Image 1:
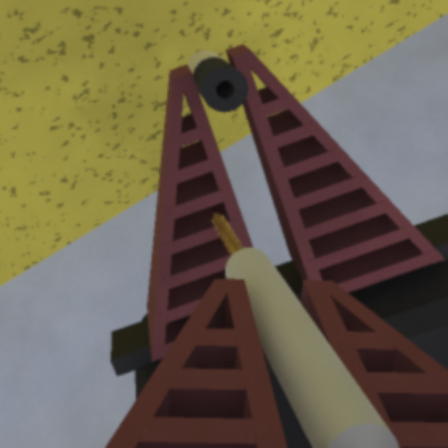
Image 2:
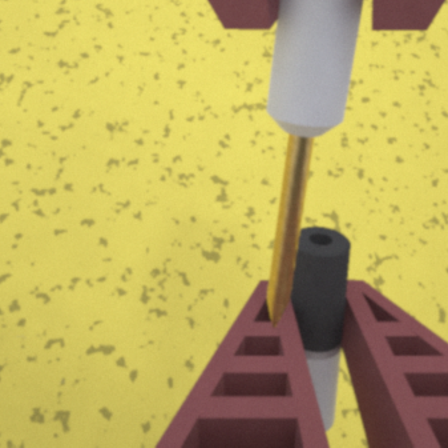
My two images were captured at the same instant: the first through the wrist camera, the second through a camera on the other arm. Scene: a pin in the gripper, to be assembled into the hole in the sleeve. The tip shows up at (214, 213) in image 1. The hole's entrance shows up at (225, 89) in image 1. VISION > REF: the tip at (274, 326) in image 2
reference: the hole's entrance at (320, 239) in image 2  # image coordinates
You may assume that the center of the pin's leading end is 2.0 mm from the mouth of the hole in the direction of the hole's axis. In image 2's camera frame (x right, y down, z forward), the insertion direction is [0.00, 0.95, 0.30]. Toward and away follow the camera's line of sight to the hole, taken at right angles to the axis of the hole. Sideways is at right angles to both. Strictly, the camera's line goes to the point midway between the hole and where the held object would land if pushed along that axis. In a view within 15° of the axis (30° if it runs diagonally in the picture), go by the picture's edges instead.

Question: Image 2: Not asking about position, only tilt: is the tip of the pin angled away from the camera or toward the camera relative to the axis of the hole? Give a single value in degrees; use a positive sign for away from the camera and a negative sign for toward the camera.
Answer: 1

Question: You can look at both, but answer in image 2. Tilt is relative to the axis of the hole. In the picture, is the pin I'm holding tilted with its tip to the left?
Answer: Yes

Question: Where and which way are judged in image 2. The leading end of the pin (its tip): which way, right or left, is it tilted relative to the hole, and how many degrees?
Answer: Left, 5°

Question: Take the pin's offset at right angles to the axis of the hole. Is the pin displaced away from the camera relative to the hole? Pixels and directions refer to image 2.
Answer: No

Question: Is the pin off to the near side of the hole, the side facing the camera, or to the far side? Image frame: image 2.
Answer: near

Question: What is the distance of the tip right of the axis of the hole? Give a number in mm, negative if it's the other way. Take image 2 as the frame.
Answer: -7
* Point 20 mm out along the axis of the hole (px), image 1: (239, 104)
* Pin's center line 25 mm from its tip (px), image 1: (240, 256)
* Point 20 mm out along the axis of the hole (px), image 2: (328, 139)
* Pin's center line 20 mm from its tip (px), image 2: (292, 197)
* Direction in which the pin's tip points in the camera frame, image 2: [-0.08, 0.94, 0.33]
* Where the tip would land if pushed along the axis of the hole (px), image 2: (273, 338)
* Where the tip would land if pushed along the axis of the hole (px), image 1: (213, 210)
